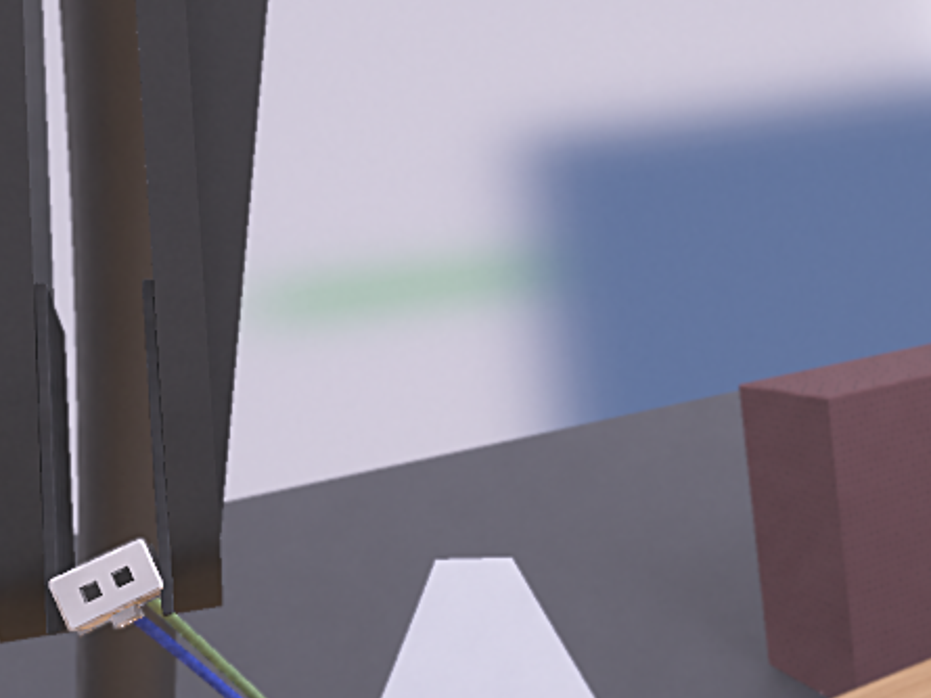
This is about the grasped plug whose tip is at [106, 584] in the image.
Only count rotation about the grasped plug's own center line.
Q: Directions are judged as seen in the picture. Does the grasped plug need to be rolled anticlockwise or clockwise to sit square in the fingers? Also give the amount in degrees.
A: Clockwise, 18.8 deg
